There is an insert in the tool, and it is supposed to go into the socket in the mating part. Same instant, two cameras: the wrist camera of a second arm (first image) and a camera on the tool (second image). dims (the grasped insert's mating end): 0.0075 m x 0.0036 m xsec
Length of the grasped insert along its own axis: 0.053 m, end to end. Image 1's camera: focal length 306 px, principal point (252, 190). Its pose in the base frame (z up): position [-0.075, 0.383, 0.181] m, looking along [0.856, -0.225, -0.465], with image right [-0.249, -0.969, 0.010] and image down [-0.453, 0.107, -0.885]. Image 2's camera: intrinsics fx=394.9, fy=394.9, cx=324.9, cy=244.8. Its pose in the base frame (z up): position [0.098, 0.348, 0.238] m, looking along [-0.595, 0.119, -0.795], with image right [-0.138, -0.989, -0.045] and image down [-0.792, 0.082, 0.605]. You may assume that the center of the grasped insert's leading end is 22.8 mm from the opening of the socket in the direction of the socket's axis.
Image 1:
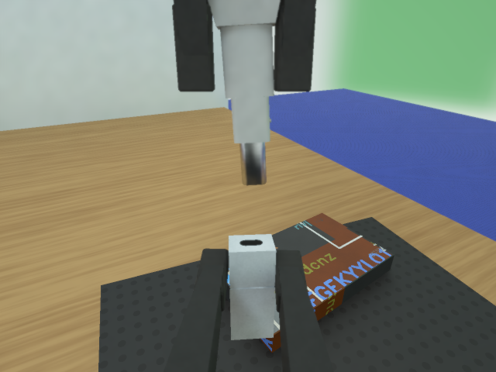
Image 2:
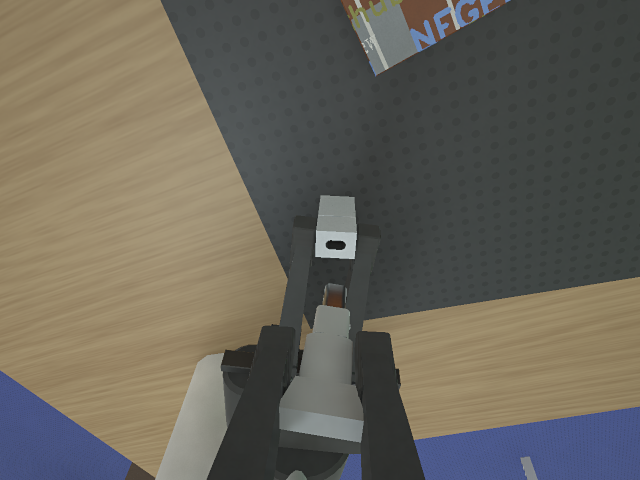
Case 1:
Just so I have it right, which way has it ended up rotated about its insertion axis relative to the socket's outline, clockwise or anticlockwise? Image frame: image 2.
Clockwise
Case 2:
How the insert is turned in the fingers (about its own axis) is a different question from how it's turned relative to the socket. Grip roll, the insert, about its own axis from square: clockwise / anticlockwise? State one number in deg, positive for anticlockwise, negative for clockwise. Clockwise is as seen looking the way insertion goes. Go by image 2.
-5
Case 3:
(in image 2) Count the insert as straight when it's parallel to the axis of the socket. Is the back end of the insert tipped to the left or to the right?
left
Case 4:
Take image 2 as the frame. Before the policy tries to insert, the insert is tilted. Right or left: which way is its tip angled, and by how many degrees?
Right, 3 degrees
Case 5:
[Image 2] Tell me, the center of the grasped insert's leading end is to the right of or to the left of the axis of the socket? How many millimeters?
right, 0.5 mm
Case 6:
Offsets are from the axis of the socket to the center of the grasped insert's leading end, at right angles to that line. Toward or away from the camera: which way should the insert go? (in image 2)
Toward the camera
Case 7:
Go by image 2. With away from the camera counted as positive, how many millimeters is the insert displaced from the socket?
4.4 mm
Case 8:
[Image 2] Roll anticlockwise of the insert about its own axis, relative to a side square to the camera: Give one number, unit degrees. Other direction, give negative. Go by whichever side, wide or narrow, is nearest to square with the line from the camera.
-3
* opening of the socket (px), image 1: (251, 242)
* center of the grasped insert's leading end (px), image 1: (254, 183)
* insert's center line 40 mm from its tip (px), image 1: (246, 37)
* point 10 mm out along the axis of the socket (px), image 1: (251, 215)
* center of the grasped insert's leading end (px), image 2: (335, 288)
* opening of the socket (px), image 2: (335, 245)
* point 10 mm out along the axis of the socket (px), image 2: (335, 258)
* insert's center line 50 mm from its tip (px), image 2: (321, 413)
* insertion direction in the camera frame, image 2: [0.04, -0.48, 0.88]
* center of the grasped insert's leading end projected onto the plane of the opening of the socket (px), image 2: (336, 254)
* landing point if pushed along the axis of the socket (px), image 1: (254, 249)
